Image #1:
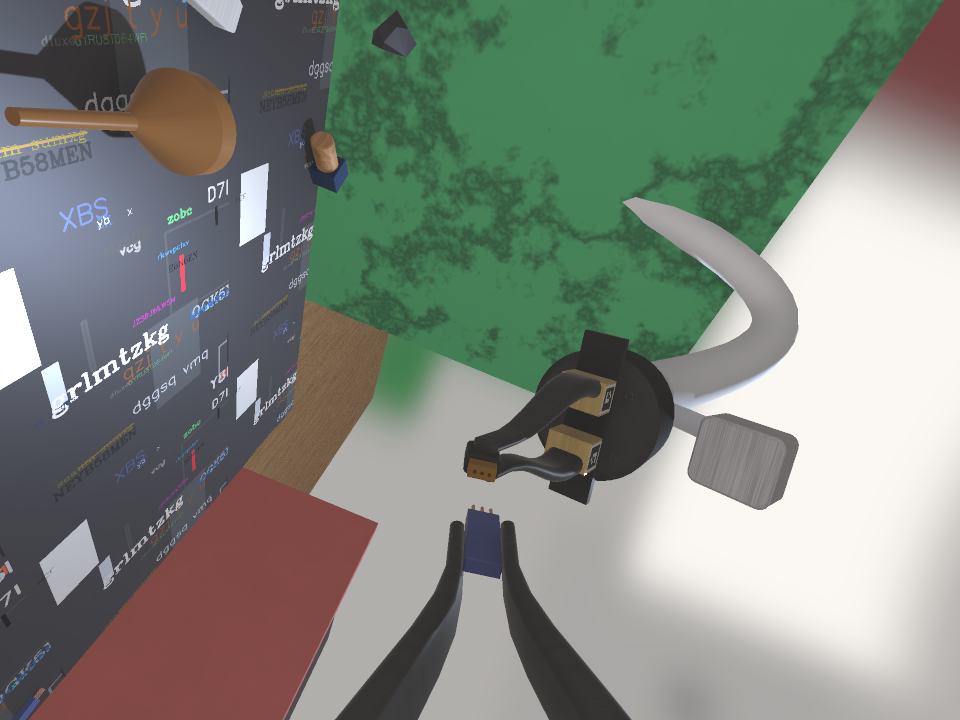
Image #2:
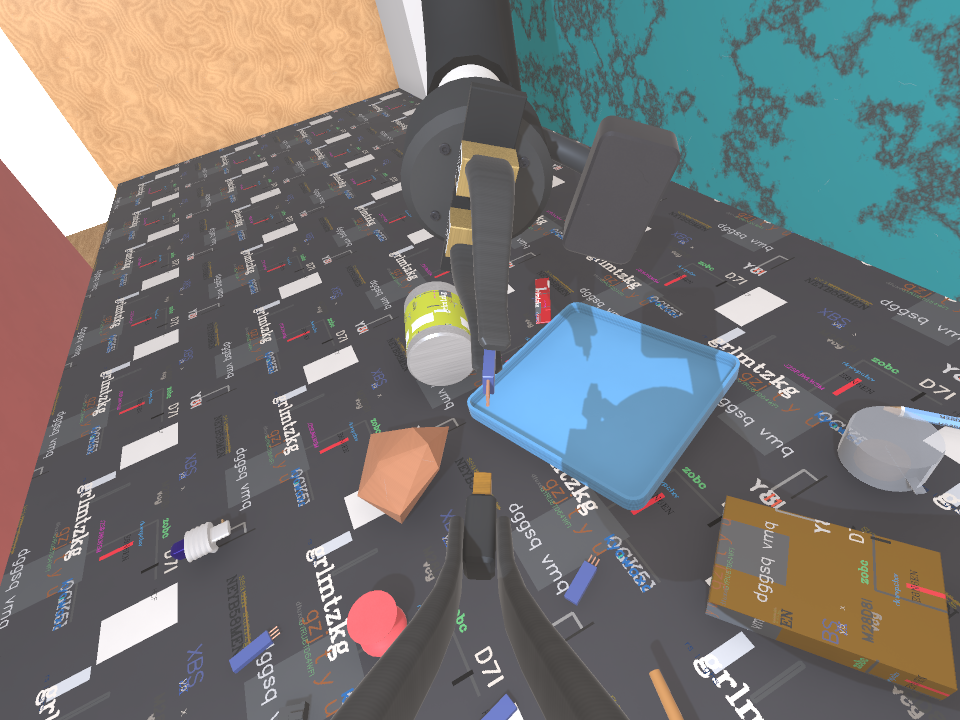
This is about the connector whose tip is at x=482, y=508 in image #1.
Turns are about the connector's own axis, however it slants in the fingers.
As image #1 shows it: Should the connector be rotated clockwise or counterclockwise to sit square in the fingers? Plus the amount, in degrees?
Counterclockwise, 13°

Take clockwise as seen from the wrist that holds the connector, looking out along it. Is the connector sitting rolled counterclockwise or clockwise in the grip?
Clockwise

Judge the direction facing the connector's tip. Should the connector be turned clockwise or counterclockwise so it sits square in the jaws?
Clockwise

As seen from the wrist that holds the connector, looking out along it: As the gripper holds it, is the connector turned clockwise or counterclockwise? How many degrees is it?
Clockwise, 13°
